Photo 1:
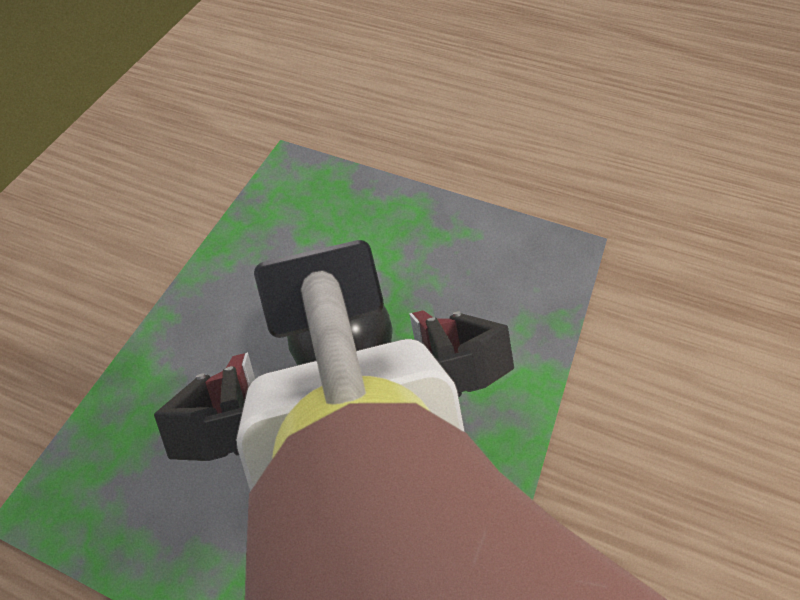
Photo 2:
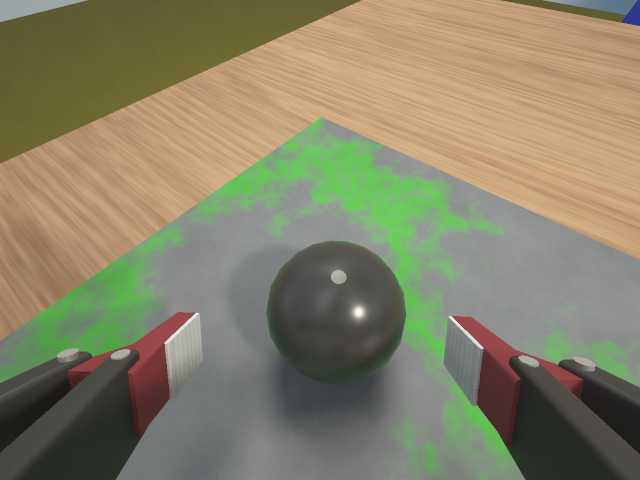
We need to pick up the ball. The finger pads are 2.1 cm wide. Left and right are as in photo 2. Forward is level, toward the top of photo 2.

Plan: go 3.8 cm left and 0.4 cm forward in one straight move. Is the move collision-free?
No.
